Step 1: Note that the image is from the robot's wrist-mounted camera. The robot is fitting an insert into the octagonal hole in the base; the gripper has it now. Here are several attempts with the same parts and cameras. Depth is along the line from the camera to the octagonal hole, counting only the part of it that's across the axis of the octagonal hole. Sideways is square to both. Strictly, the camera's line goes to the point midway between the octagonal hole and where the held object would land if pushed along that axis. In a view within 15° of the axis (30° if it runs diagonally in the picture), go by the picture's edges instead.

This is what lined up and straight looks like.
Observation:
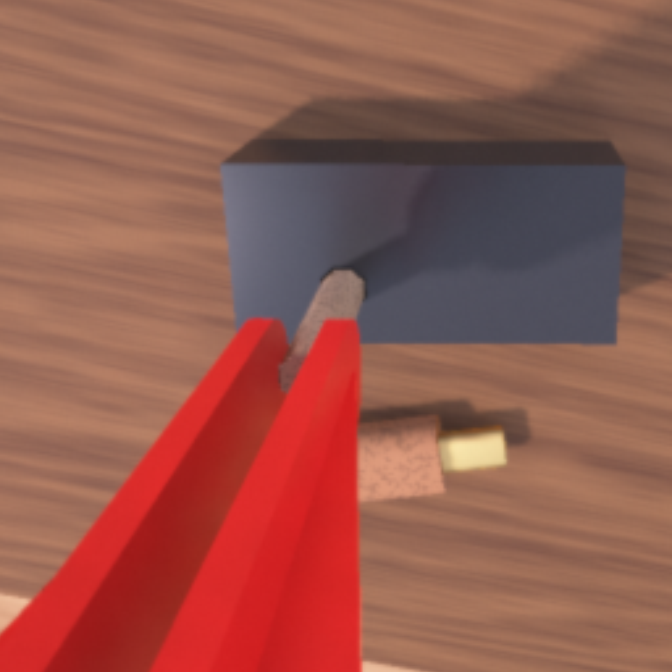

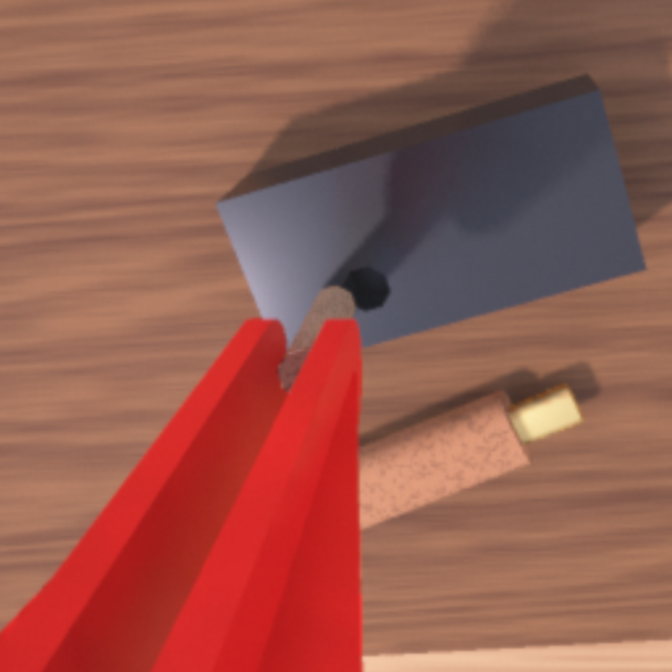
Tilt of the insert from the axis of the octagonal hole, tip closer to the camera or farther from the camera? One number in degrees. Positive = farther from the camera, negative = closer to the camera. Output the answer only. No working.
7.4
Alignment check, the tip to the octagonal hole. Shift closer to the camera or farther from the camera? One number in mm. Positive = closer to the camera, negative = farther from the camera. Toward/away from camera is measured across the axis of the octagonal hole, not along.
5
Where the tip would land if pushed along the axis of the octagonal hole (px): [335, 302]
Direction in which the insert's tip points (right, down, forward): [-0.06, -0.20, 0.98]

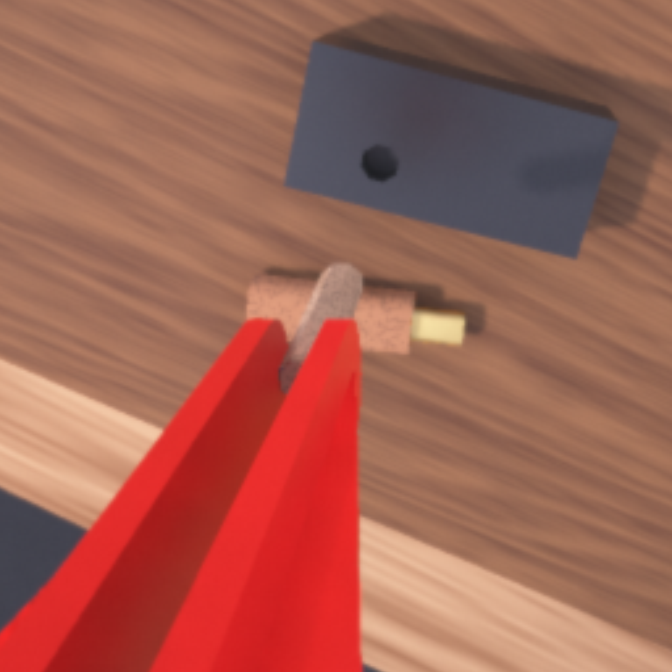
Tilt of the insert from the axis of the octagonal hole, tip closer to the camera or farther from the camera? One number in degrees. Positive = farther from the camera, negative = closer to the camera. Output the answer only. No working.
-2.3
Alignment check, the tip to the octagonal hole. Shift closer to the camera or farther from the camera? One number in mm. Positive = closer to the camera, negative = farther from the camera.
10
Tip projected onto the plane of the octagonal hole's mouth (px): [375, 208]
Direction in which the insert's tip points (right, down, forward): [0.00, -0.36, 0.93]

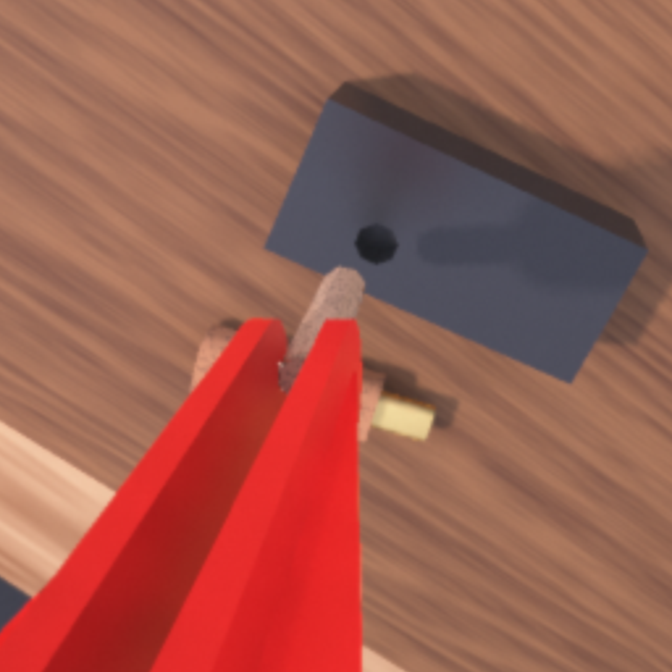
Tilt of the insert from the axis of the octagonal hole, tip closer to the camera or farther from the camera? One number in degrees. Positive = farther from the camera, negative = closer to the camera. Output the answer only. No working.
0.0
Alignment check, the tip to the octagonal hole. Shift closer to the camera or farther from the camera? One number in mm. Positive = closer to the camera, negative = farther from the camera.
2
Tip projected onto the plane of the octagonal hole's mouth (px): [361, 249]
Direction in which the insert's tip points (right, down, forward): [0.01, -0.33, 0.95]

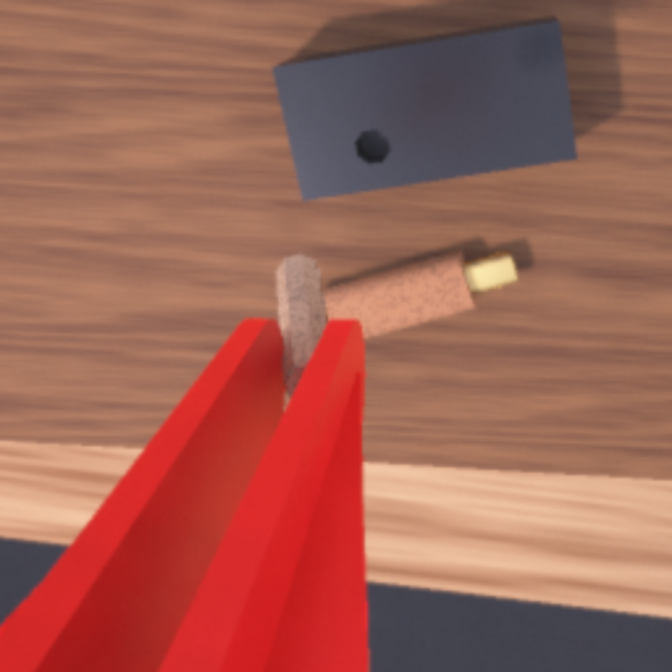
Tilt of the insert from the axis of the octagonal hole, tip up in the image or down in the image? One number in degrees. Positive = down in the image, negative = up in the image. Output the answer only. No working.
-7.6
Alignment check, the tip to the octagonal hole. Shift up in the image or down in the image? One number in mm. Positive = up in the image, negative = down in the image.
9
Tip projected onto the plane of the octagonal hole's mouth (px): [355, 182]
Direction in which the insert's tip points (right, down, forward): [-0.25, -0.42, 0.88]

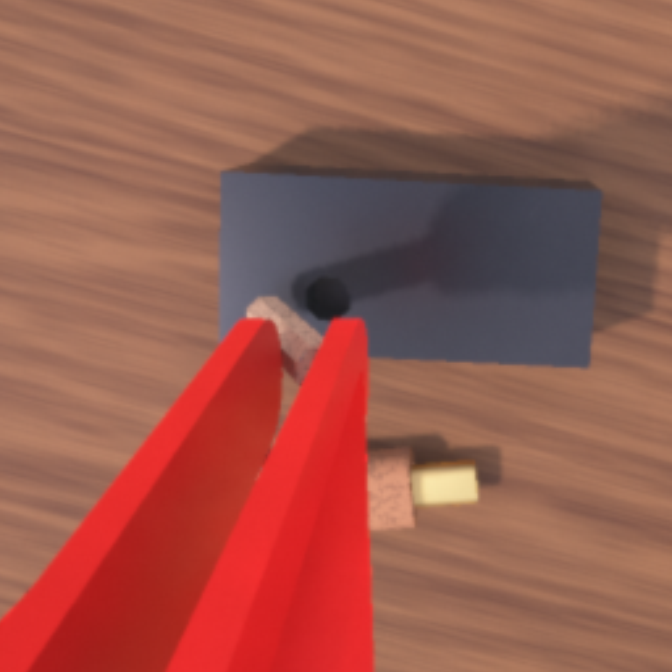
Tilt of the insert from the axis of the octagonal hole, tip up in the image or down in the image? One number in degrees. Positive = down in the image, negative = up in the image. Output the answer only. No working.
0.1
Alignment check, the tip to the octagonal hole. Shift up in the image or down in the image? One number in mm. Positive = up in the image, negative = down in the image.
1
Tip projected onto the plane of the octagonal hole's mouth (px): [277, 306]
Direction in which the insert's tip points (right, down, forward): [-0.45, -0.14, 0.88]

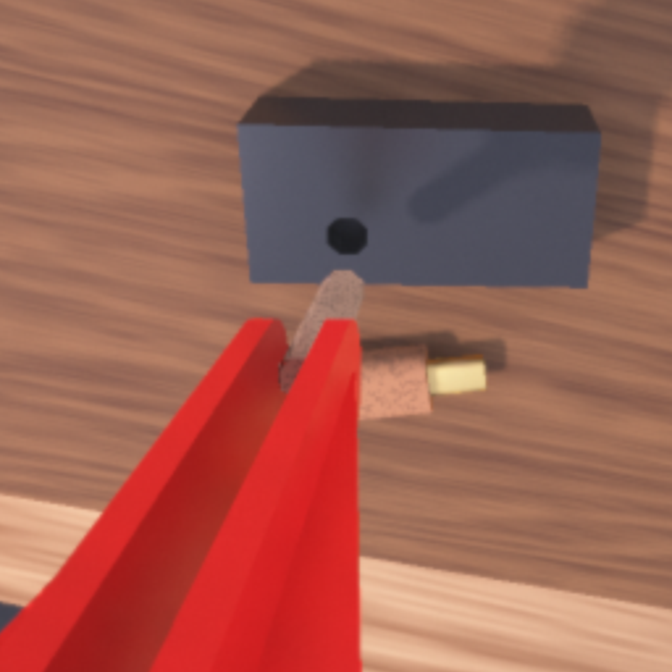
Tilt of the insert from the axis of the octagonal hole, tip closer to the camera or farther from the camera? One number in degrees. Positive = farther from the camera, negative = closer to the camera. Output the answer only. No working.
5.0
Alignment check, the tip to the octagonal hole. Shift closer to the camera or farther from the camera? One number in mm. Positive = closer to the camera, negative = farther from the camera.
0
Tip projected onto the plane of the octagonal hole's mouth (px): [356, 240]
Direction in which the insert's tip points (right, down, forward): [0.00, -0.31, 0.95]

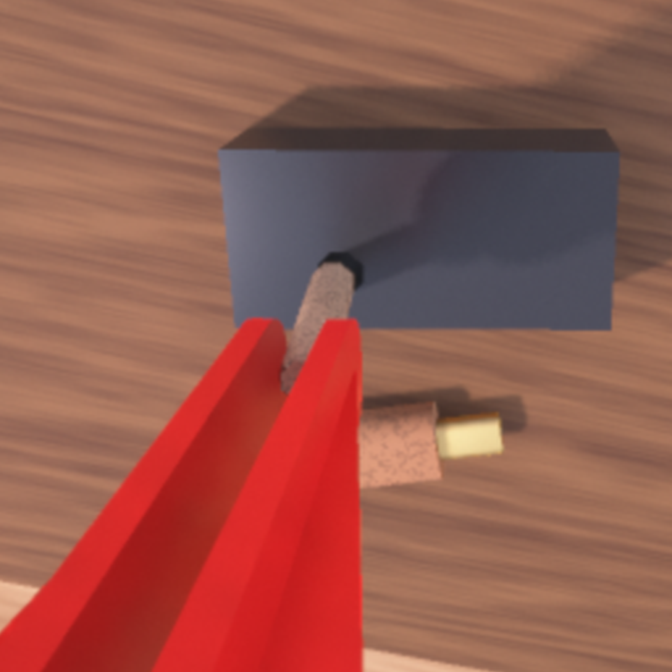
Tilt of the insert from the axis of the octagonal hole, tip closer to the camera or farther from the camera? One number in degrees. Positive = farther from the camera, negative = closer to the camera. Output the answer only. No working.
-0.8
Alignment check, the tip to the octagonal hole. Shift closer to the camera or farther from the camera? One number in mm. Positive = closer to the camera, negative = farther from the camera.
1
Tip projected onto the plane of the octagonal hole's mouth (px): [335, 277]
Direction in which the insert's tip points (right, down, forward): [-0.06, -0.36, 0.93]
